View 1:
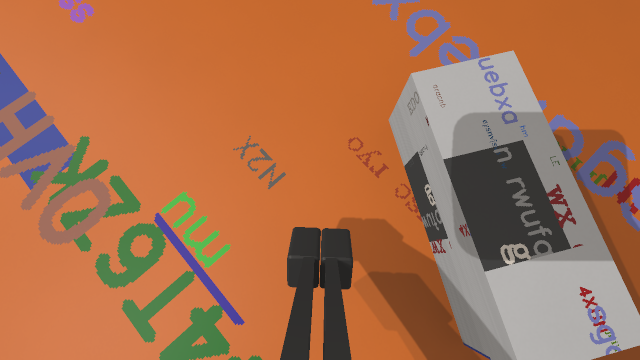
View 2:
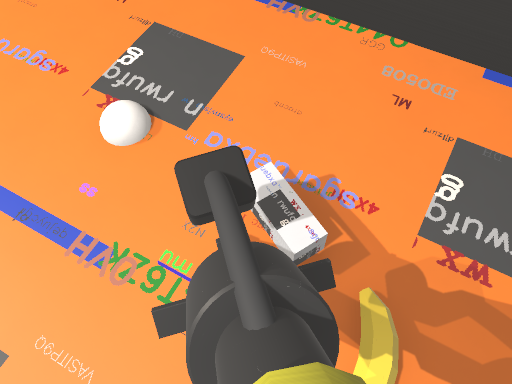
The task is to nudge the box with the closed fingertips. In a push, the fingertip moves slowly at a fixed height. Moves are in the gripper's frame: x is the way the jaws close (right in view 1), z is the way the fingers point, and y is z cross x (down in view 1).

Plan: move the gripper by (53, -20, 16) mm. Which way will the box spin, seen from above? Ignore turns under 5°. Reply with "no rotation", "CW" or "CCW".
CW

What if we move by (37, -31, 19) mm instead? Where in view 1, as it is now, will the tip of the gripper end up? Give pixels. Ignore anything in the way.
(443, 129)

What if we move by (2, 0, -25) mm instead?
(325, 306)

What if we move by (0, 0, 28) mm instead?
(322, 198)

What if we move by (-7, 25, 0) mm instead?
(297, 302)
